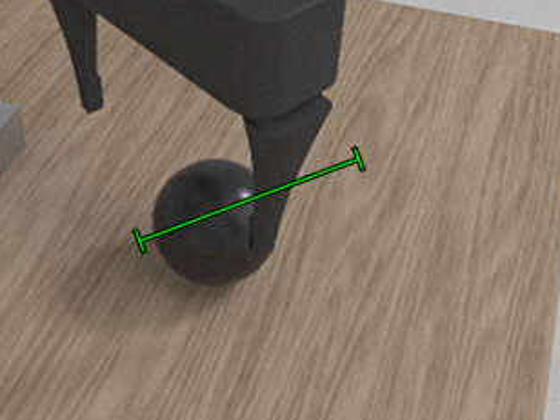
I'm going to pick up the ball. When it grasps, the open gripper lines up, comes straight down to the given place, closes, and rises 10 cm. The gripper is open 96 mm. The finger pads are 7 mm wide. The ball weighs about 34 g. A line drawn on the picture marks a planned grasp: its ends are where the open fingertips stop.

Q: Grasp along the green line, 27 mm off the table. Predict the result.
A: It's held firmly, and lifts cleanly.
